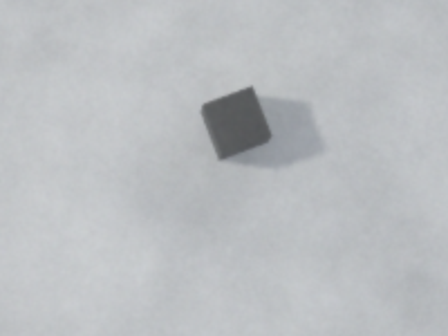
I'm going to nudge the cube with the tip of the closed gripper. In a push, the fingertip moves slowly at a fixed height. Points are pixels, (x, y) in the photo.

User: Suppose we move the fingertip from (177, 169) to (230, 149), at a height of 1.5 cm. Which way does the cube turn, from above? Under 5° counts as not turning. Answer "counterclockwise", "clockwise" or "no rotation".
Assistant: counterclockwise
